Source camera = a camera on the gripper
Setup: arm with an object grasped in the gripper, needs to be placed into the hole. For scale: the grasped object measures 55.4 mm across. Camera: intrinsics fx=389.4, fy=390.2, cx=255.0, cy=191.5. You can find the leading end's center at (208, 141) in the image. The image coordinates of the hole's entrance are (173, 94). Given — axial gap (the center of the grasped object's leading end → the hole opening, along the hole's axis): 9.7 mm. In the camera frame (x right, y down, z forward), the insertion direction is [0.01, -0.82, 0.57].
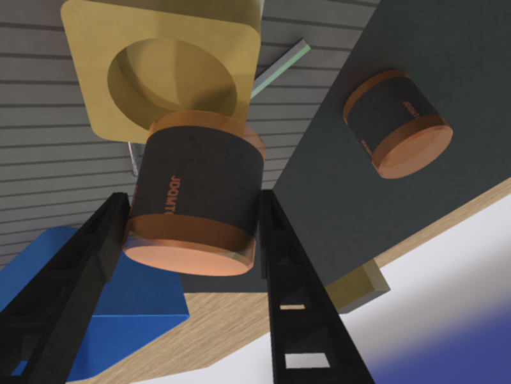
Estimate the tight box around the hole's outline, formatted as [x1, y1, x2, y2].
[107, 38, 237, 138]

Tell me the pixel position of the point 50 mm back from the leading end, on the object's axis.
(191, 242)

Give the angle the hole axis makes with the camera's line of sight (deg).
42.8°

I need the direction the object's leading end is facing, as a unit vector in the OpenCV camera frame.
[0.10, -0.92, 0.38]

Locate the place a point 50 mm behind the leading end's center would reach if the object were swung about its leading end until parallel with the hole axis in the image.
(198, 233)

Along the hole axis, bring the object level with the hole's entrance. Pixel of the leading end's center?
(209, 126)

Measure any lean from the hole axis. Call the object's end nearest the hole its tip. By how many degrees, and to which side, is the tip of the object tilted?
2.3° to the right

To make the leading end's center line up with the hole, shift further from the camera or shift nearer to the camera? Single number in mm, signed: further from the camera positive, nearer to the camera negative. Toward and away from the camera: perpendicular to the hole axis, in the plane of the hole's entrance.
-16

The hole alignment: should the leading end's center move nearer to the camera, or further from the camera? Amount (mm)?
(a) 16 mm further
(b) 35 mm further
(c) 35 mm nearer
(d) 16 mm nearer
d

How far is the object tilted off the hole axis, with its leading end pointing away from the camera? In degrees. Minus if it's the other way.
-12.9

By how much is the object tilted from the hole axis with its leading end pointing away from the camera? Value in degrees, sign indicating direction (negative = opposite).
-12.9
